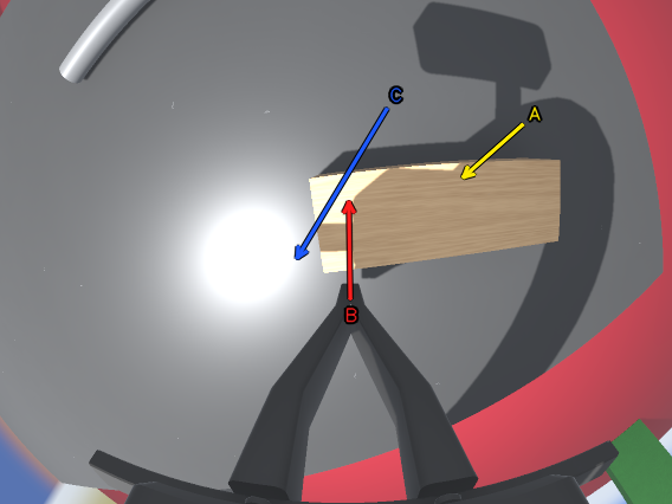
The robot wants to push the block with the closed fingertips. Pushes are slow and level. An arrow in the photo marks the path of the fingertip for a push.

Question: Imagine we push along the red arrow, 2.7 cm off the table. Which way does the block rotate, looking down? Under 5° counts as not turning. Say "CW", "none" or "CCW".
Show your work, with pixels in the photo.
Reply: The push goes from (350, 298) to (348, 202).
In the photo, it goes mostly up.
The center of mass is at (442, 205). Projected to the push's height, it's at (448, 208).
The push's line passes left of the center of mass.
Pushing up, left of the center of mass, turns it clockwise.
Answer: CW
